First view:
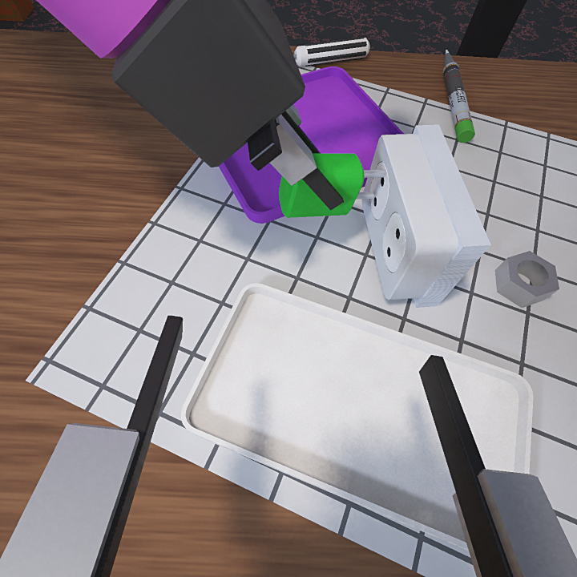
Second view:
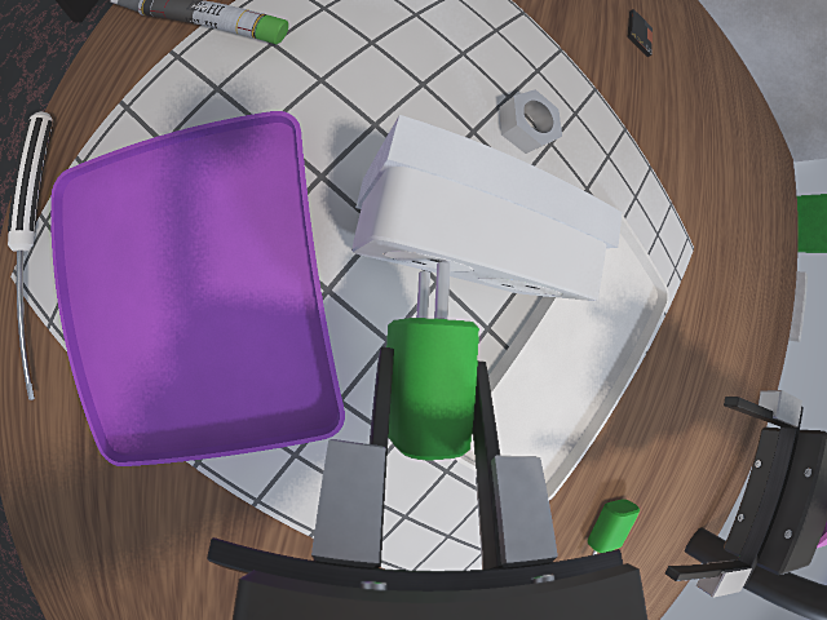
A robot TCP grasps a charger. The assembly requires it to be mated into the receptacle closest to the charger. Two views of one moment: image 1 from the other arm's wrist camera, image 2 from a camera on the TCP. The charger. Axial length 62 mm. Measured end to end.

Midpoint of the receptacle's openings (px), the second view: (427,262)
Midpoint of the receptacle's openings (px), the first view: (378,191)
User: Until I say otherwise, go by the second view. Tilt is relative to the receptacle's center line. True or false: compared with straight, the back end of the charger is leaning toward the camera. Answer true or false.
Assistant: true
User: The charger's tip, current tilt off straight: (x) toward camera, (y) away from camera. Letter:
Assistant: y
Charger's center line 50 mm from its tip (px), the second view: (425,410)
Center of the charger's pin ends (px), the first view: (378,184)
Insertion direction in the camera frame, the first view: [0.99, -0.07, 0.08]
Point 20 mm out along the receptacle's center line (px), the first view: (349,193)
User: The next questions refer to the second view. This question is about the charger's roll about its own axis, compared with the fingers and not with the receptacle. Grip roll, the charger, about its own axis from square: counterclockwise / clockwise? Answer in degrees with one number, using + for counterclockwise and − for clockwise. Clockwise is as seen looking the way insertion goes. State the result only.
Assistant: -9.2
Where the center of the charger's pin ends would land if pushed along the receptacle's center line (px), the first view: (381,184)
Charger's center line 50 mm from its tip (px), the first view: (304,186)
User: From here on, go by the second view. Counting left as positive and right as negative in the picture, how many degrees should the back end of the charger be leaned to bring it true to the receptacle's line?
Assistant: 8.9°
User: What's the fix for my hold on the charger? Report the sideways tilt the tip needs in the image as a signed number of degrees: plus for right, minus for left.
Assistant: 8.9°
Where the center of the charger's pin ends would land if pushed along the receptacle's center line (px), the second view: (434,261)
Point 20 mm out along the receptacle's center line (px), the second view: (415,314)
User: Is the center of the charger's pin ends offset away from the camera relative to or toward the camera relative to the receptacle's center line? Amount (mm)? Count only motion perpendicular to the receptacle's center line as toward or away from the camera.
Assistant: Toward, 6.6 mm
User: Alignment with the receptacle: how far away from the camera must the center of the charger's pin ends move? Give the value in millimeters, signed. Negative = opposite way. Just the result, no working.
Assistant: +6.6
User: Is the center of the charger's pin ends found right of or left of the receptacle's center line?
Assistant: Right
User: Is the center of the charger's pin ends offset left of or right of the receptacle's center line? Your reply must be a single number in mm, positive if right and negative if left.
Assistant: +2.7
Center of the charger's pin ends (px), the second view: (433,267)
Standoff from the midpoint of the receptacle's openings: 2.1 mm
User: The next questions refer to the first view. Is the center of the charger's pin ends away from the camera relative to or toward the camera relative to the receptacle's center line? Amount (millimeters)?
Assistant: Toward, 5.5 mm
